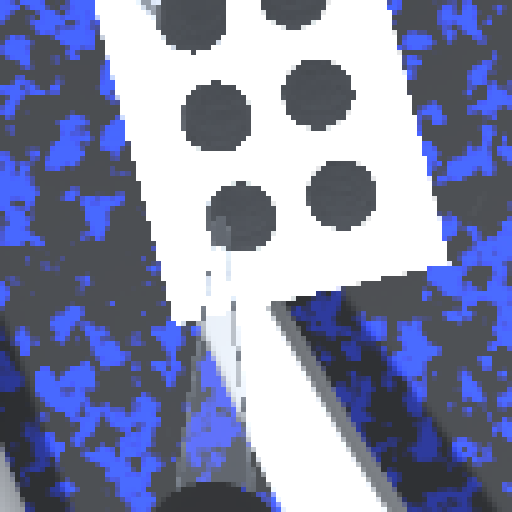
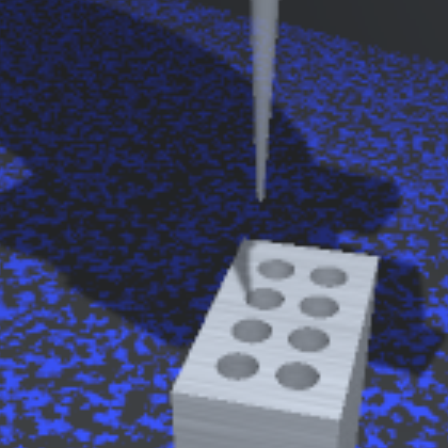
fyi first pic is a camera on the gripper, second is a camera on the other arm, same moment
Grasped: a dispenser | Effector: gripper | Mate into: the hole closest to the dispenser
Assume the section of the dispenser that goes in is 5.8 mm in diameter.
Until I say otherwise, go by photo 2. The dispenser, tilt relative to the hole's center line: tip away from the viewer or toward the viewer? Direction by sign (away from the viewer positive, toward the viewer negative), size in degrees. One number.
0.1
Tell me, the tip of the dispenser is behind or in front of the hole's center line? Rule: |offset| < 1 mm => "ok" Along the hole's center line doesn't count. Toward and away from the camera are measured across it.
ok
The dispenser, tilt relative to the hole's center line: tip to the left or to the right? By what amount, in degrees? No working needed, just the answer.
0.1° left
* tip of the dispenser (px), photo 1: [220, 221]
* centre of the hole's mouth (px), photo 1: [216, 117]
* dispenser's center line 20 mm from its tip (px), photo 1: [218, 323]
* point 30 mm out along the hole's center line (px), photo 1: [212, 225]
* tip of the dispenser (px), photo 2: [260, 199]
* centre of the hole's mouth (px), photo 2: [251, 330]
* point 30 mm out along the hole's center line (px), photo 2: [253, 205]
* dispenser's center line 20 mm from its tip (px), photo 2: [262, 98]
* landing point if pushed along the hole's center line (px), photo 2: [257, 329]
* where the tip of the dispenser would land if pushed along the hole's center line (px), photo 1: [223, 110]
